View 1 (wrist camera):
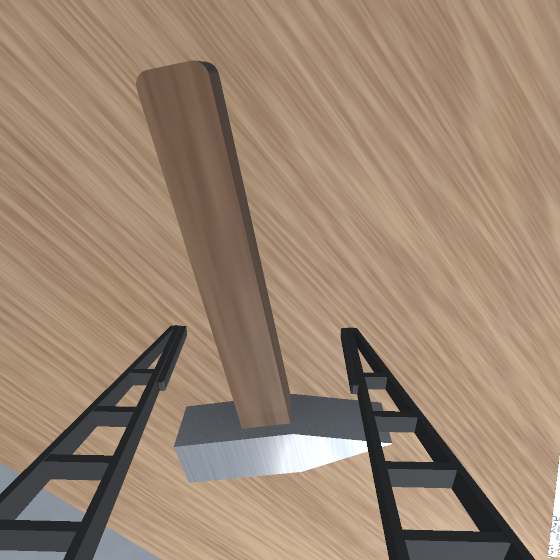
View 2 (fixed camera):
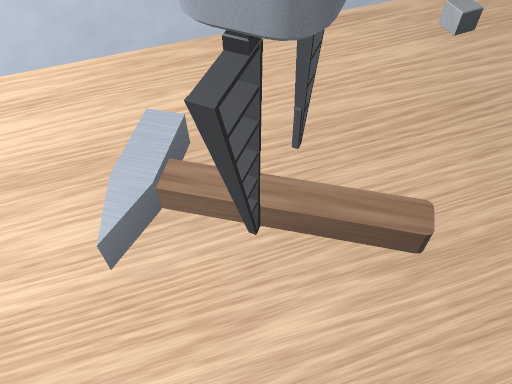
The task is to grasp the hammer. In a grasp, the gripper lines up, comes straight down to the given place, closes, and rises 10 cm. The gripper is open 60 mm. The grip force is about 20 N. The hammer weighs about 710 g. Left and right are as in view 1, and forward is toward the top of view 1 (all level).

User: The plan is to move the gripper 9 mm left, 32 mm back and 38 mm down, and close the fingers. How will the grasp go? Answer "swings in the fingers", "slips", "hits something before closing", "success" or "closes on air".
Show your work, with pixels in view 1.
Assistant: Open fingertips: (193, 339) and (311, 341)
Their height above the table: 14 mm
Way in: clear.
The fingers overlap it by 9 mm from their tips.
Width at the pads: 27 mm
Once gripped, the pads press on it about 10° from head-on.
Weight: about 710 g
Center of mass: (262, 423), 57 mm horizontally from the middle of where it's gripped
That's more twist than the pads can resist.
Answer: swings in the fingers
